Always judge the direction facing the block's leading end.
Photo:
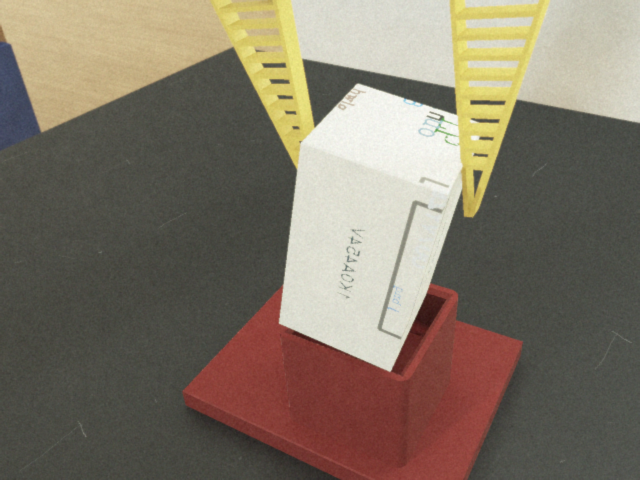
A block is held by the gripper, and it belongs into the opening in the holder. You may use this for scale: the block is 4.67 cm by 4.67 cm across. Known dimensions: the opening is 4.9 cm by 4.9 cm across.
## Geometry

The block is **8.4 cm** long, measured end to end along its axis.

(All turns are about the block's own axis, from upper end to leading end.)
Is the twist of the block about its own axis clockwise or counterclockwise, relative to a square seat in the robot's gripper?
clockwise
